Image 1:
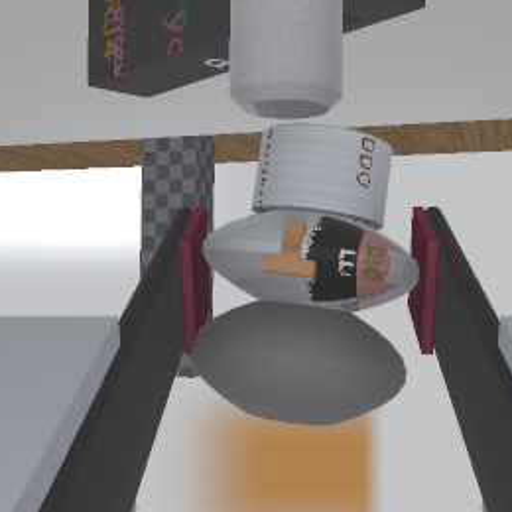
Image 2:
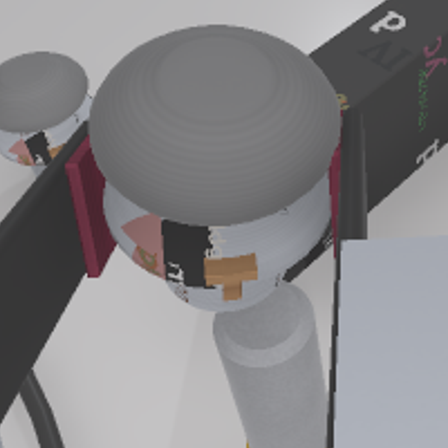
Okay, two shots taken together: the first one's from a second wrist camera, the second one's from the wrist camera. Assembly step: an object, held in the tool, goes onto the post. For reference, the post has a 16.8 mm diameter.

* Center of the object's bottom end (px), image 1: (327, 142)
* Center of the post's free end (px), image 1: (286, 109)
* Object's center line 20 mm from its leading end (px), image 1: (310, 264)
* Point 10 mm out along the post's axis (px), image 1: (285, 176)
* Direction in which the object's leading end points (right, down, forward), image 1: [0.14, -0.98, 0.11]
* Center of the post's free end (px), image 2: (262, 314)
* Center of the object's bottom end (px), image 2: (225, 257)
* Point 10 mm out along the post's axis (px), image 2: (254, 280)
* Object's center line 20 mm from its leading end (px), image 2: (221, 185)
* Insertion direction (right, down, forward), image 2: [0.01, 0.69, 0.72]
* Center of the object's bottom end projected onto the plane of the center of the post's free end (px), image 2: (228, 267)
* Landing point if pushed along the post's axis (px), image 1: (327, 123)

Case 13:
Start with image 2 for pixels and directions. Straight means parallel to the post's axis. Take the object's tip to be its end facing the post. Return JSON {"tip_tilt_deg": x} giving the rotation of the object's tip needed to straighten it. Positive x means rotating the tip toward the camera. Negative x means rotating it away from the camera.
{"tip_tilt_deg": 5}

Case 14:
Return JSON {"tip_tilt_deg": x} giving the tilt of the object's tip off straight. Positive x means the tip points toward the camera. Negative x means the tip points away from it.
{"tip_tilt_deg": -5}

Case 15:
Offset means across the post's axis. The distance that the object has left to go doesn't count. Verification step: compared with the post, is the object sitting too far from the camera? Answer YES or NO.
YES

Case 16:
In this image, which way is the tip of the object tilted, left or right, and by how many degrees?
Left, 7 degrees

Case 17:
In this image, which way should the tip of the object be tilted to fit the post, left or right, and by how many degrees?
Right, 7 degrees

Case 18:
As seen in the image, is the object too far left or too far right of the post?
Too far left

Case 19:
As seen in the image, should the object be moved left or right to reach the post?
Right
